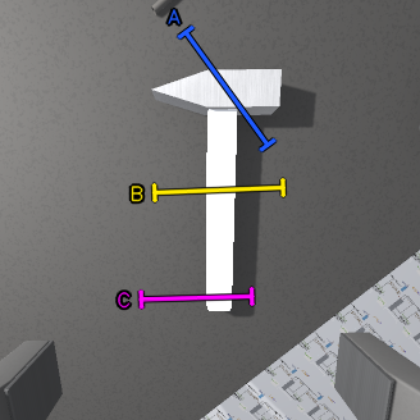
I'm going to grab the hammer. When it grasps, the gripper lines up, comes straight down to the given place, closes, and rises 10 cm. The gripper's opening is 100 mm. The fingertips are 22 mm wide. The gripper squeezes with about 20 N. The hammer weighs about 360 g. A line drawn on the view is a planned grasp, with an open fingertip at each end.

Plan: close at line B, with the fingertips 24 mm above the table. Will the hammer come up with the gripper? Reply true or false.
false
